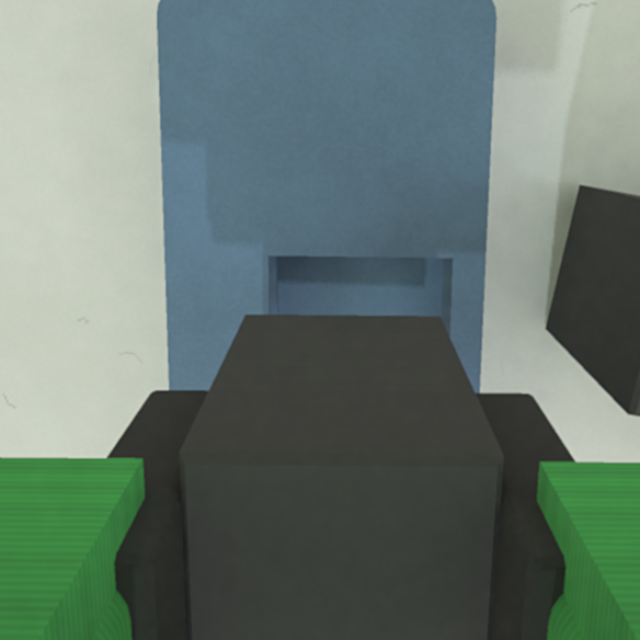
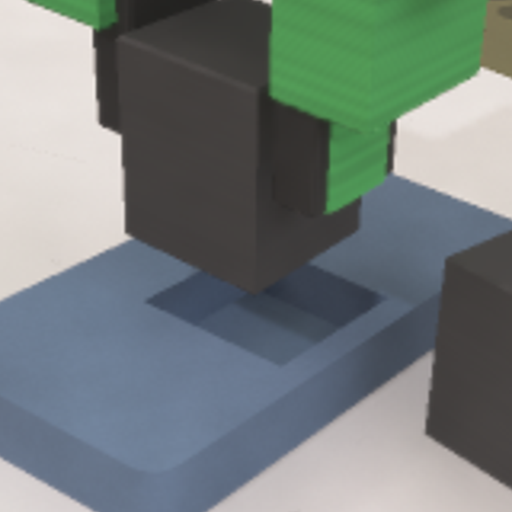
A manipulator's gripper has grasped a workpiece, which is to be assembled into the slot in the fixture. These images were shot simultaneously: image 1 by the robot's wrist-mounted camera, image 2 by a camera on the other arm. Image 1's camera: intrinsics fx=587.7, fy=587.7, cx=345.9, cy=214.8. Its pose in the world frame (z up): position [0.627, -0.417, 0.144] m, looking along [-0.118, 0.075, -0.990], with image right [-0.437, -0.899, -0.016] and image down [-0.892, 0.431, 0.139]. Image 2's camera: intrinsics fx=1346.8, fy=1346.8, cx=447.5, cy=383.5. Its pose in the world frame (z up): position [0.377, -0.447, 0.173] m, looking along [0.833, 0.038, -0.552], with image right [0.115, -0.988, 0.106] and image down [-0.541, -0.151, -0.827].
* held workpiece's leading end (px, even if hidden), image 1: (342, 403)
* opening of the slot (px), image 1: (359, 345)
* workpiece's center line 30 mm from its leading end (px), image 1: (340, 541)
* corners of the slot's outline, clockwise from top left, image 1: (268, 255), (453, 258), (446, 432), (269, 428)
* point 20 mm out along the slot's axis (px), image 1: (359, 394)
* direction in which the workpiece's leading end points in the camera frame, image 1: [0.00, -0.18, 0.98]
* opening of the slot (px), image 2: (268, 299)
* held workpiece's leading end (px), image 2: (244, 235)
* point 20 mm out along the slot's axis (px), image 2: (272, 203)
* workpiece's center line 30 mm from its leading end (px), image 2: (246, 80)
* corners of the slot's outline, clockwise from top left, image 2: (142, 301), (257, 241), (389, 297), (281, 367)
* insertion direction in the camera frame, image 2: [-0.11, 0.83, 0.55]
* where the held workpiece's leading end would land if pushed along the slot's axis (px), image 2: (242, 302)
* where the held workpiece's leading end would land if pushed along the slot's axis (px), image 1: (343, 367)

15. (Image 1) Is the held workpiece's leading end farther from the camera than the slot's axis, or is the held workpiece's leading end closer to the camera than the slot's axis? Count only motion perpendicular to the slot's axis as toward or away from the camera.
farther

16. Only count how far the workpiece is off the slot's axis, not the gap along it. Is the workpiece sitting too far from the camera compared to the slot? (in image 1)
Yes

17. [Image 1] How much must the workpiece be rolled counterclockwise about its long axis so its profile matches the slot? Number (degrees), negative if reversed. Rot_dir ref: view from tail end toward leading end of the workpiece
0

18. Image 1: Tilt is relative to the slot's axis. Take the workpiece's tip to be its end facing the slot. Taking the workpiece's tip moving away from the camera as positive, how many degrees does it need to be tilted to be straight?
2°

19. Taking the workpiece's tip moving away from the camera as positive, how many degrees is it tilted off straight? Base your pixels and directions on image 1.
-2°

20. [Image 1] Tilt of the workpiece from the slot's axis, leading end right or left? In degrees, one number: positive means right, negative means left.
-1
